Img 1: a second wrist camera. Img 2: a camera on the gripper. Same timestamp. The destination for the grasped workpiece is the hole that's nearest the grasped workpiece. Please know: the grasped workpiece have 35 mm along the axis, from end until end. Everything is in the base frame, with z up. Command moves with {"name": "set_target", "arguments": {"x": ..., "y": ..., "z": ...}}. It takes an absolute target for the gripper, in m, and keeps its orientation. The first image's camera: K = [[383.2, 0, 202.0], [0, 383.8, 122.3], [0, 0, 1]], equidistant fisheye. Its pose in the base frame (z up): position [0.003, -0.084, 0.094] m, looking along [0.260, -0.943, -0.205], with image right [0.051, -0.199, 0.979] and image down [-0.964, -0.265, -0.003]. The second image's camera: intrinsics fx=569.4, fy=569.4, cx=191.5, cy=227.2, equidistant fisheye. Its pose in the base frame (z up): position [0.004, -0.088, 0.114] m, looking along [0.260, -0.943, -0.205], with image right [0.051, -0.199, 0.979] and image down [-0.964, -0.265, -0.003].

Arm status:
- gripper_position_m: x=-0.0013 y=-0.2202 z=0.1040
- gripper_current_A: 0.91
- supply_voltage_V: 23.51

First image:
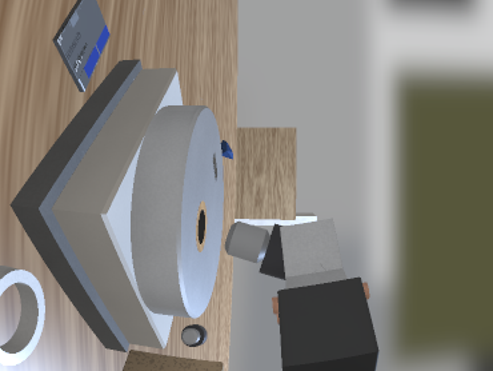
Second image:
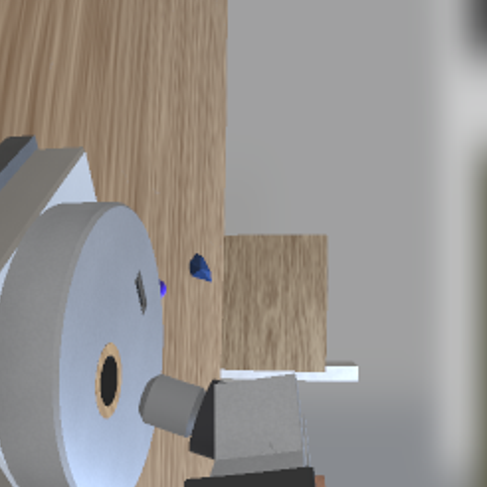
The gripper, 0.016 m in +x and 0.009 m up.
{"name": "set_target", "arguments": {"x": 0.0147, "y": -0.2202, "z": 0.1130}}
